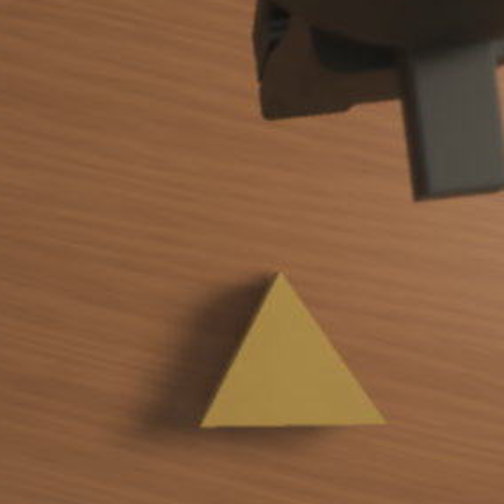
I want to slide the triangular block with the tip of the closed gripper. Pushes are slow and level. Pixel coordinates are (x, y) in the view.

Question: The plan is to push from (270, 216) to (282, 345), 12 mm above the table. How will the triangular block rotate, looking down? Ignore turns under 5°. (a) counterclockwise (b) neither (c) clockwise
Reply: b
